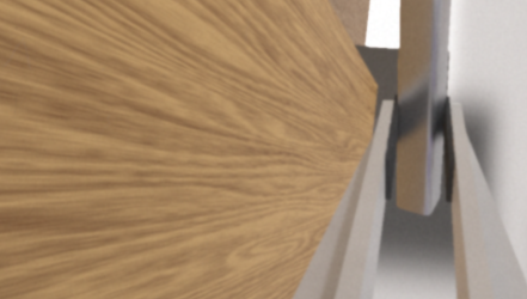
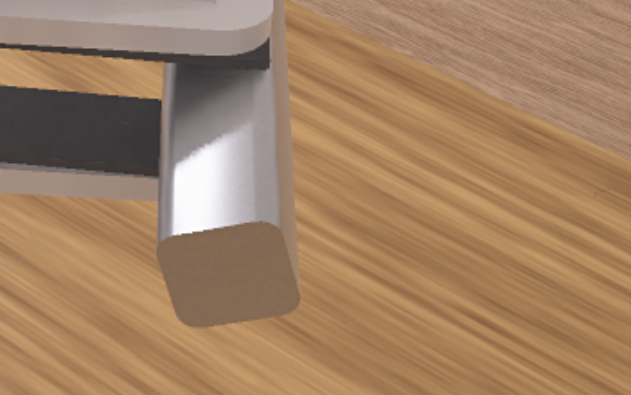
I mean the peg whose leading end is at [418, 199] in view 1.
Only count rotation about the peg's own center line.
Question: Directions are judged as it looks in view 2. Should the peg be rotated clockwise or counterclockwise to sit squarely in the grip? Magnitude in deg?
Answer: 20 degrees clockwise
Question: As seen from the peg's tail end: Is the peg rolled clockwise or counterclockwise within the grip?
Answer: Clockwise
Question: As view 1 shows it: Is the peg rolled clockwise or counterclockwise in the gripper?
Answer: Clockwise
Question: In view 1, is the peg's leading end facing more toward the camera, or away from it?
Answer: Away
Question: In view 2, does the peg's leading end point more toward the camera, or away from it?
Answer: Toward
